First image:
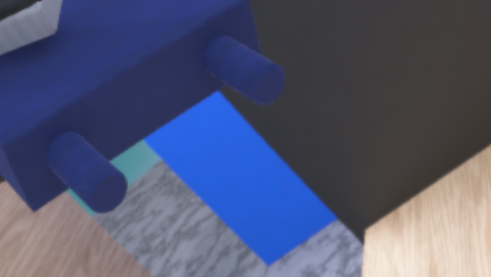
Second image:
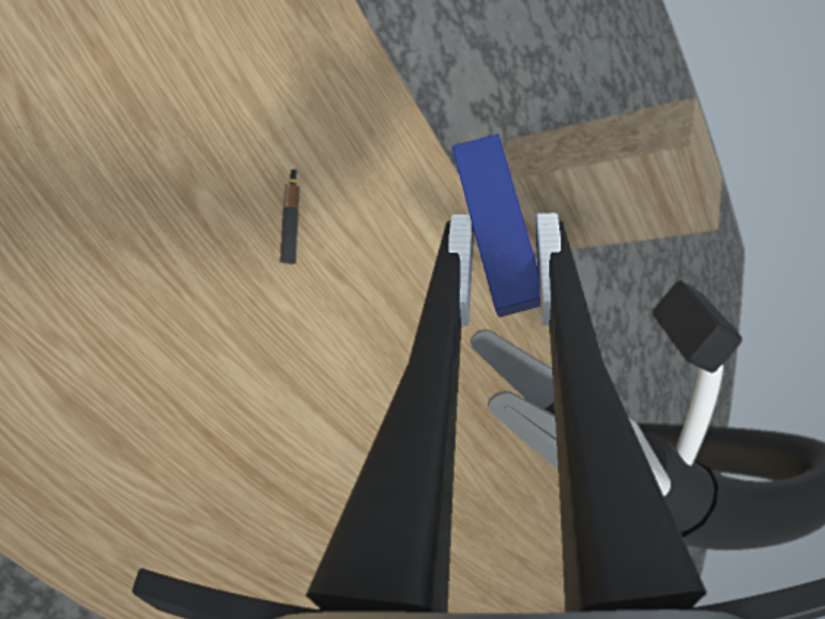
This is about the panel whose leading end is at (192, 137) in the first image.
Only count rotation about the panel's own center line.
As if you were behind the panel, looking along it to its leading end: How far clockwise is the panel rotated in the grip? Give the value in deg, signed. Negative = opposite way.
-14.7
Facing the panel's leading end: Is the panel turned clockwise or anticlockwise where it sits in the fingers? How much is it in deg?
14.7° clockwise
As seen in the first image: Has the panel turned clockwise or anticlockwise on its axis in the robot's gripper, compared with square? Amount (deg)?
14.7° clockwise
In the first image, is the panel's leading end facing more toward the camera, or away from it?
toward
